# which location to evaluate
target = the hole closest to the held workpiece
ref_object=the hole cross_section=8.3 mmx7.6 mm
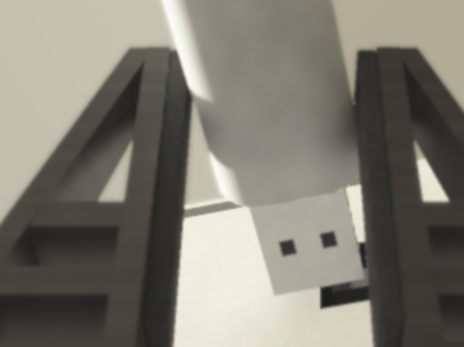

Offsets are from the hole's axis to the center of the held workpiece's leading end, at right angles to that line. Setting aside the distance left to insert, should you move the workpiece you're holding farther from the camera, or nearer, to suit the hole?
Nearer

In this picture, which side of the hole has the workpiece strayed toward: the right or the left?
It has strayed toward the left.

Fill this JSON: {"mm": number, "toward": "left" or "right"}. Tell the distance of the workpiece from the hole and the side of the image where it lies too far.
{"mm": 4, "toward": "left"}

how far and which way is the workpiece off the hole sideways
4 mm left

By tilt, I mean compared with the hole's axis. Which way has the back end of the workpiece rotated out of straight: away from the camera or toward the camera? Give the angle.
Toward the camera, 7°

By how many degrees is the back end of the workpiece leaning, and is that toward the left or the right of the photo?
3°, toward the right.

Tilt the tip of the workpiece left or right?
Right

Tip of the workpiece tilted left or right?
Left

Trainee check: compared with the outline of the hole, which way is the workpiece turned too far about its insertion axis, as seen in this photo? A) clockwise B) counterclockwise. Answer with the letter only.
B

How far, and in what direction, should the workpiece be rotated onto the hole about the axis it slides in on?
5 degrees clockwise

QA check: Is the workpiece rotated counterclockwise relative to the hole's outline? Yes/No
Yes
